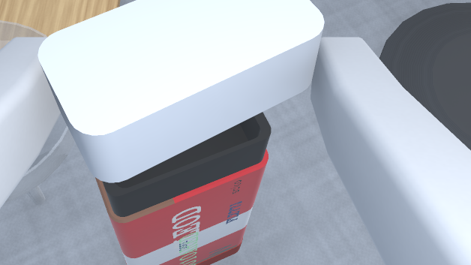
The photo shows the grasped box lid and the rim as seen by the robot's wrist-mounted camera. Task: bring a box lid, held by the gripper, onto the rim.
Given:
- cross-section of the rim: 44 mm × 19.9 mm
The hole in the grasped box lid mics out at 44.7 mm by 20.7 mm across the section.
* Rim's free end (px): [180, 132]
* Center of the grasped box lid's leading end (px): [188, 89]
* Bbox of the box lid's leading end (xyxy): [52, 8, 322, 193]
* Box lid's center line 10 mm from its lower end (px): [186, 57]
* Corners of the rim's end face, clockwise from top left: [84, 129], [242, 73], [275, 135], [109, 200]
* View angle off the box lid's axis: 36.7°
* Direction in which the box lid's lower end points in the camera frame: [0.00, 0.60, 0.80]
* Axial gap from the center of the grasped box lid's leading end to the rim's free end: 30 mm
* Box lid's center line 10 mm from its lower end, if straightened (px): [189, 61]

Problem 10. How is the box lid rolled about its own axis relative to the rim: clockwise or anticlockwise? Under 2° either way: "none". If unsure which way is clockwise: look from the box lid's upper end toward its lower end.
Anticlockwise

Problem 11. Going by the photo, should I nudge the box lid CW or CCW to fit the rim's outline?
Nudge it 6.1° CW.

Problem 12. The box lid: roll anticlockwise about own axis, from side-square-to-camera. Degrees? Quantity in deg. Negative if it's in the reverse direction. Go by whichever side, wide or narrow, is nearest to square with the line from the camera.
+24.8

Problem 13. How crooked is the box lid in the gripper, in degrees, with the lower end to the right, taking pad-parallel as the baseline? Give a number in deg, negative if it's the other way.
0.0

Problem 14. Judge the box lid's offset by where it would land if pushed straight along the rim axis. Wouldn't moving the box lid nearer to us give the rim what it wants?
No

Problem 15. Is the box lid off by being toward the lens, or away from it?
Toward the lens, 5 mm.

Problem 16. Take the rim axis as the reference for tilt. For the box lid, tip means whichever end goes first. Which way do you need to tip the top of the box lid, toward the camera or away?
toward

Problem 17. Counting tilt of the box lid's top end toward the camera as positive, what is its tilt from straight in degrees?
-5.7°

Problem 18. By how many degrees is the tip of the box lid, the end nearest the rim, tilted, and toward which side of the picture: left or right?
3.1° to the right

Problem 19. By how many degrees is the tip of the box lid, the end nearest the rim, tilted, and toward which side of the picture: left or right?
3.1° to the right

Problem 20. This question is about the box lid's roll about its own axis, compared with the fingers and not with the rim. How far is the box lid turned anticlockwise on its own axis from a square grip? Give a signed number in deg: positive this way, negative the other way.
+30.5
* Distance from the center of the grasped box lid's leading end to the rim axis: 6 mm
